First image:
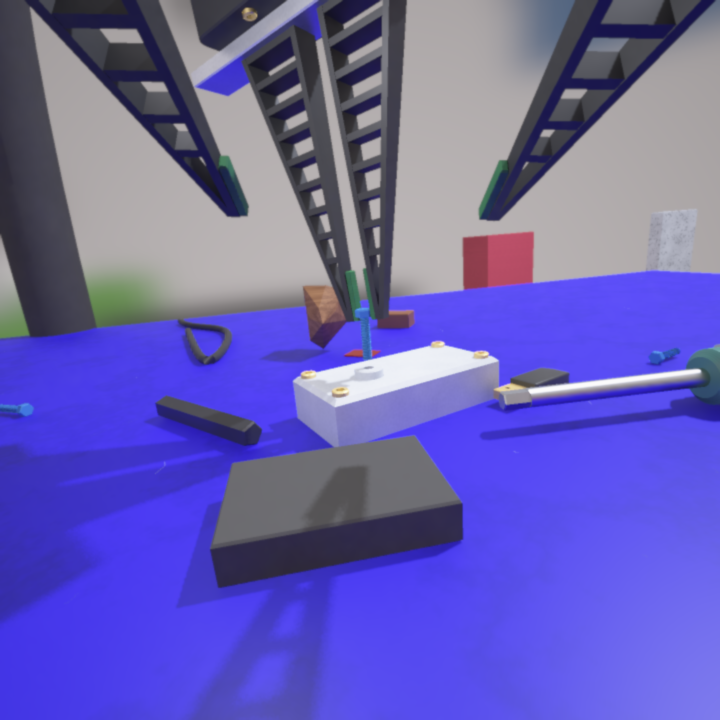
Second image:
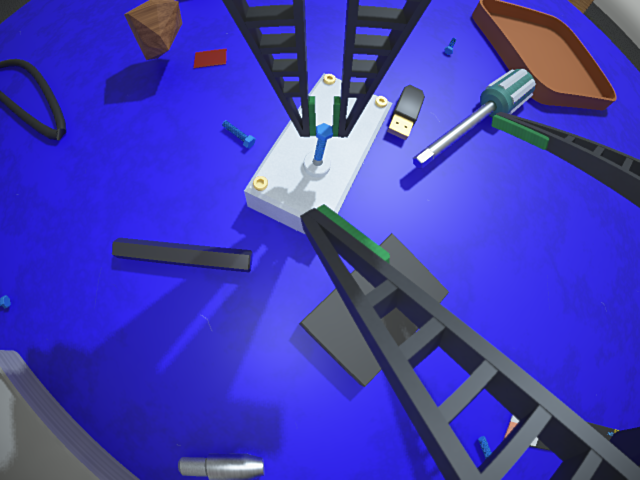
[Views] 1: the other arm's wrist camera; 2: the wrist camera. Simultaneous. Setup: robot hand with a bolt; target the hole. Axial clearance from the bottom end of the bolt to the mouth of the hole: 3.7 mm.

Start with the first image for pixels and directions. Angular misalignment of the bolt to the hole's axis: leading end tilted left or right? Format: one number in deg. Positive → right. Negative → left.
0
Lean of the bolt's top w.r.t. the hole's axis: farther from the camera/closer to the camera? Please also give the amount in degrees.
0 deg
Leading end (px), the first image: (367, 359)
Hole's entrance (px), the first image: (368, 367)
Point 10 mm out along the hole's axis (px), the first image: (366, 344)
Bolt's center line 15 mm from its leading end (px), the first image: (364, 324)
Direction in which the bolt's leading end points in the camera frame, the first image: [0.07, 0.96, 0.27]
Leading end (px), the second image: (318, 157)
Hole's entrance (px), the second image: (317, 161)
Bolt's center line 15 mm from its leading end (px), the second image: (322, 138)
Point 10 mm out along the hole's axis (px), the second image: (320, 149)
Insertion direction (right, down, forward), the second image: [-0.12, 0.27, 0.95]
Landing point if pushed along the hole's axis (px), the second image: (317, 161)
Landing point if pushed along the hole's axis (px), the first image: (368, 367)
